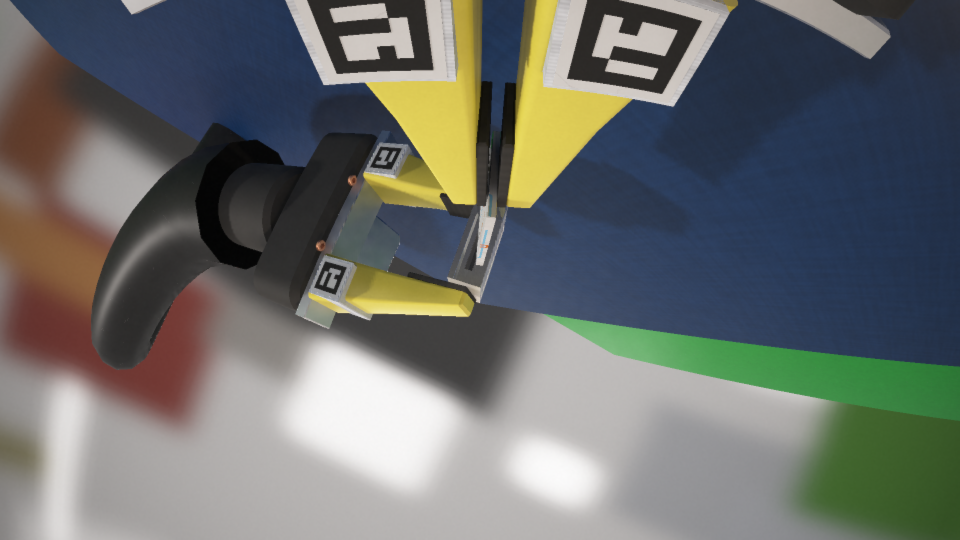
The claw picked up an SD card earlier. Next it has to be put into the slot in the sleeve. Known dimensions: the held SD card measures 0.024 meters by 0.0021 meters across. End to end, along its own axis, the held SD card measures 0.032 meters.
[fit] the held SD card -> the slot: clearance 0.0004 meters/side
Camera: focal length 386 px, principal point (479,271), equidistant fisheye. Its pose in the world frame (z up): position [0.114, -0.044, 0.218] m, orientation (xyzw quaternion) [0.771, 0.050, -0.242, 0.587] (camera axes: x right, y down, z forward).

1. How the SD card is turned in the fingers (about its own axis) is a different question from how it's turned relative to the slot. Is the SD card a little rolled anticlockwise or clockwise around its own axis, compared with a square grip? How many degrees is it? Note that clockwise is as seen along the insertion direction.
1° clockwise
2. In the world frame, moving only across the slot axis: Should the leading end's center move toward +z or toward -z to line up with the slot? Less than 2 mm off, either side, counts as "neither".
-z
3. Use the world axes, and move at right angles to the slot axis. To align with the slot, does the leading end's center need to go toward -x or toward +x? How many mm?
3.5 mm -x
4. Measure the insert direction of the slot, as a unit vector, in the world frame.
[-0.20, -0.98, 0.08]
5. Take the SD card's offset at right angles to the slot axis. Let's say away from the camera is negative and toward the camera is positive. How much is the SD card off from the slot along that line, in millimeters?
+6.4 mm
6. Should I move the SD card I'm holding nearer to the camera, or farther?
I should move it farther.
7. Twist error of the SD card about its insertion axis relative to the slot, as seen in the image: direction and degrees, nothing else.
counterclockwise 14°
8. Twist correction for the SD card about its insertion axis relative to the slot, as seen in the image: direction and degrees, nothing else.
clockwise 14°
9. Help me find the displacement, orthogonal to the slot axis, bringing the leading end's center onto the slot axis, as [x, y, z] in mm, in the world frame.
[-3.5, 0.3, -5.5]
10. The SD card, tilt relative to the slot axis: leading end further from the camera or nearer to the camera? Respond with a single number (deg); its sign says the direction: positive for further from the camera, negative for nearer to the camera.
-1
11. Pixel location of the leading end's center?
(482,228)
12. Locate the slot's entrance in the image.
(478,239)
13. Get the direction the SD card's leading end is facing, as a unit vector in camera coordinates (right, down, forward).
[-0.08, 0.30, 0.95]
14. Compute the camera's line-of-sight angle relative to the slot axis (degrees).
22
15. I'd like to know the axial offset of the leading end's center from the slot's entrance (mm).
25.2
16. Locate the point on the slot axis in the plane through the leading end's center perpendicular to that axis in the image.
(479,208)
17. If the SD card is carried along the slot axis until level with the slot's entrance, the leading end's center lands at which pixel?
(480,256)
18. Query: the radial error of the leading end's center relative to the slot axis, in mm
6.5
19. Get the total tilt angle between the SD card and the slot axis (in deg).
4
